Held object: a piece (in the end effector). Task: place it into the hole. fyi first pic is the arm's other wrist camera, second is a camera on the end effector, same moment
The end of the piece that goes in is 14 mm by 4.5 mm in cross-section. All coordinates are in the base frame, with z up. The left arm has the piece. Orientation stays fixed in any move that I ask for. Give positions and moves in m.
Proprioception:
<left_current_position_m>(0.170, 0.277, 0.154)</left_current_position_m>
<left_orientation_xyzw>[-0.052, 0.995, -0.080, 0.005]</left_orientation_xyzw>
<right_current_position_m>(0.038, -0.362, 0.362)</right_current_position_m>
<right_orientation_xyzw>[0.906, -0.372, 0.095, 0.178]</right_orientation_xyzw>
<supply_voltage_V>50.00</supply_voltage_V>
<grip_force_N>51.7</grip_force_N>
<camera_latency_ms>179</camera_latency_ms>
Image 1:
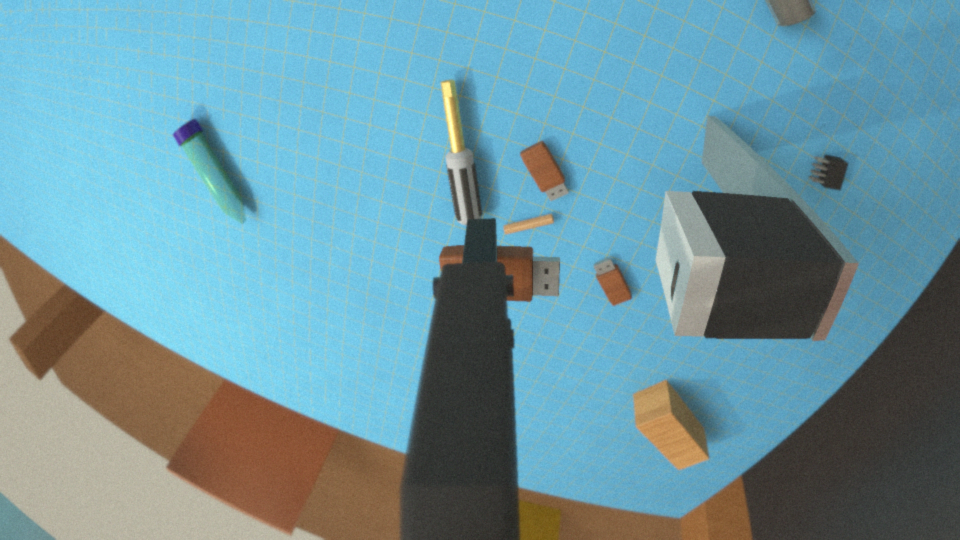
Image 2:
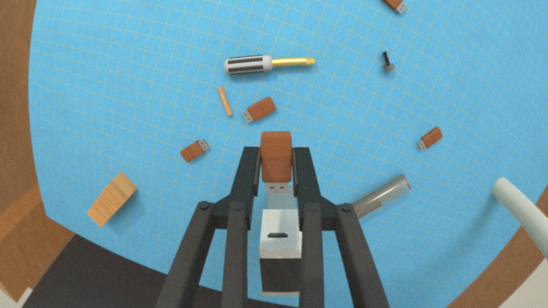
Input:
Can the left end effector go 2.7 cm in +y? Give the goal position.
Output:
(0.170, 0.304, 0.154)
